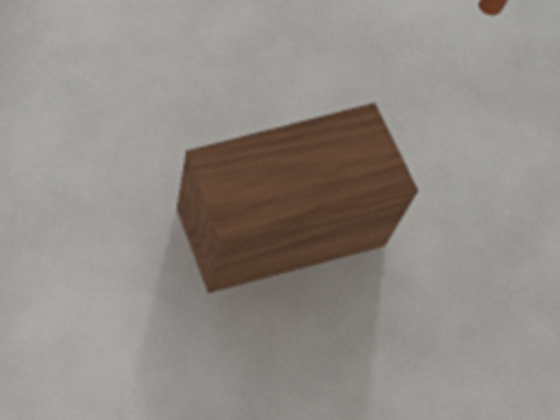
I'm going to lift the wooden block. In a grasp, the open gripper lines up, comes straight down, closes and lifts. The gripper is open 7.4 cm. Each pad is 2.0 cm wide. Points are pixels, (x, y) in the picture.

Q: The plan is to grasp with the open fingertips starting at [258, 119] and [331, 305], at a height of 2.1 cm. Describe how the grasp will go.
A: It's held firmly, and lifts cleanly.
